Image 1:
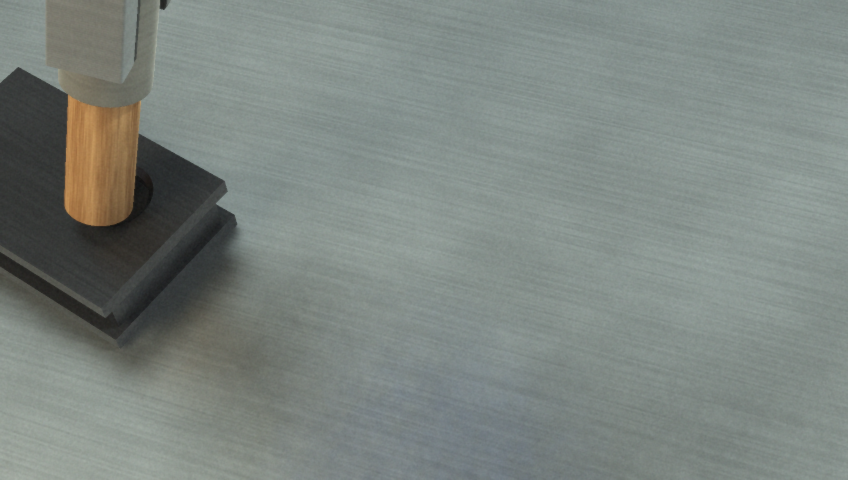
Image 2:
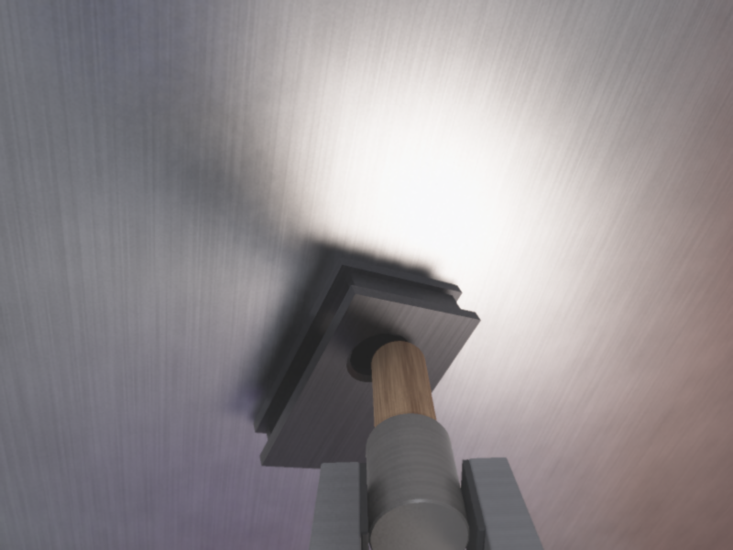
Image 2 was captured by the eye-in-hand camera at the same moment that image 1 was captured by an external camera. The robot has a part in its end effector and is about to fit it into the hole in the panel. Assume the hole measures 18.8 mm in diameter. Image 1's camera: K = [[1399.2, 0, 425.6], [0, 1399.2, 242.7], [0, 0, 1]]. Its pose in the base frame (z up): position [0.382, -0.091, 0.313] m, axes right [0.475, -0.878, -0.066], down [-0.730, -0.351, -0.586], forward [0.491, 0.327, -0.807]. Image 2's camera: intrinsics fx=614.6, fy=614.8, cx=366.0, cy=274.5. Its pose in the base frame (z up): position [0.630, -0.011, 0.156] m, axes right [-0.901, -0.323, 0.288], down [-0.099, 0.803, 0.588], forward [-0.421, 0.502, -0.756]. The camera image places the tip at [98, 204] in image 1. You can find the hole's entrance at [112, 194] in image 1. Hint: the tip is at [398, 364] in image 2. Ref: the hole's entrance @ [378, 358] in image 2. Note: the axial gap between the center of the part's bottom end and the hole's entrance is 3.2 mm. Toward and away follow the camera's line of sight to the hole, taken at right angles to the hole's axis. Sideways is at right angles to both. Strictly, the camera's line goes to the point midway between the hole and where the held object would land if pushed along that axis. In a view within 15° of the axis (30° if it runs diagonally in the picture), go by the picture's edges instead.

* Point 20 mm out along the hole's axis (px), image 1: [93, 147]
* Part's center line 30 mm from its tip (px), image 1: [103, 113]
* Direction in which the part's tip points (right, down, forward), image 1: [-0.19, 0.74, 0.64]
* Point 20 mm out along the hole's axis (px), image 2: [398, 403]
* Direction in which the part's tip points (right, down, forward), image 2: [-0.02, -0.43, 0.90]
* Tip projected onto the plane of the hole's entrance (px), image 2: [395, 357]
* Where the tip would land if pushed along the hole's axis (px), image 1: [101, 211]
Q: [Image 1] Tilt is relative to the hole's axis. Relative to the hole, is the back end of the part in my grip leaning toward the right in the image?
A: Yes
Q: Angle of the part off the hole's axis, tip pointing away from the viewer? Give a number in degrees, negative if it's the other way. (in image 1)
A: -6.0
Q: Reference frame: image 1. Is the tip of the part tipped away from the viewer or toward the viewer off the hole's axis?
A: Toward
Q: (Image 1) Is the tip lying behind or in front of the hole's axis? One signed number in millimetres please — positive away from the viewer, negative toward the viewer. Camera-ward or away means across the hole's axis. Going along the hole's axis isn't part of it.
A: -4.1
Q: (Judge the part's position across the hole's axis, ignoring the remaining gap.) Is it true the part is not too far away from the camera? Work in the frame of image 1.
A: Yes
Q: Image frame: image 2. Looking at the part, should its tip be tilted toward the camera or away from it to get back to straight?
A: toward
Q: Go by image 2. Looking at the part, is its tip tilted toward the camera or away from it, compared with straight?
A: away
